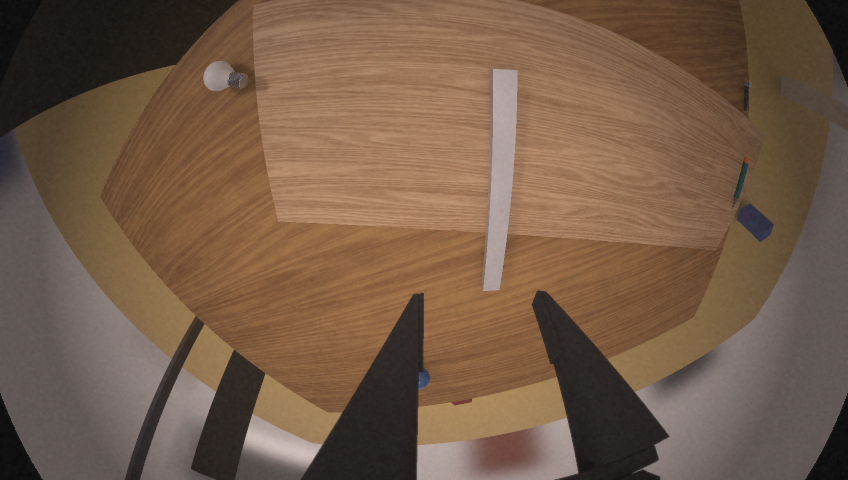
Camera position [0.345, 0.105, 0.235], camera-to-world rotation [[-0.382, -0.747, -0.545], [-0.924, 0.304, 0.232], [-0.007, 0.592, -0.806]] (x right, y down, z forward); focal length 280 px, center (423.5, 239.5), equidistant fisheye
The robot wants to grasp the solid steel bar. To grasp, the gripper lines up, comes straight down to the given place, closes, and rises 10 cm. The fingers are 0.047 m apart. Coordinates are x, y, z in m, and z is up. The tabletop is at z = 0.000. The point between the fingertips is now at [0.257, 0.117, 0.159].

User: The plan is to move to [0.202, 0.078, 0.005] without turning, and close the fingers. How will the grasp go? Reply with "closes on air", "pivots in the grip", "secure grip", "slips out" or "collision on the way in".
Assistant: secure grip

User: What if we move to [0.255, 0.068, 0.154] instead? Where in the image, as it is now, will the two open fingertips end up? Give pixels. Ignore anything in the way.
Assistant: [537, 259] and [624, 257]

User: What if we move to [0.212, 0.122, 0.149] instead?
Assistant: [447, 337] and [529, 333]

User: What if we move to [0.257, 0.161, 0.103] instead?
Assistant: [358, 246] and [435, 247]

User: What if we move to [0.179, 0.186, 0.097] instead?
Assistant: [382, 321] and [440, 321]
